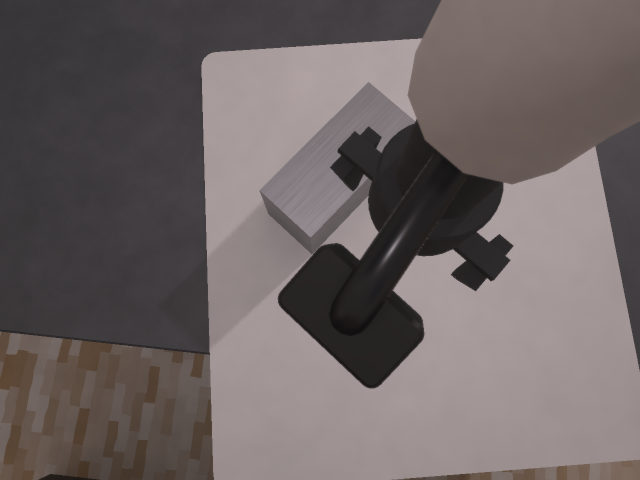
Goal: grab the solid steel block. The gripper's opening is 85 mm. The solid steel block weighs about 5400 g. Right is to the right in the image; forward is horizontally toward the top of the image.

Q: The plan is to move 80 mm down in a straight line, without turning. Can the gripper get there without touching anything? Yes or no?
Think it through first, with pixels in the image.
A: Path of the gripper's tip: [403, 229] to [387, 251]
Height above the table: 171 mm to 91 mm
Nothing is in the way.
Answer: Yes
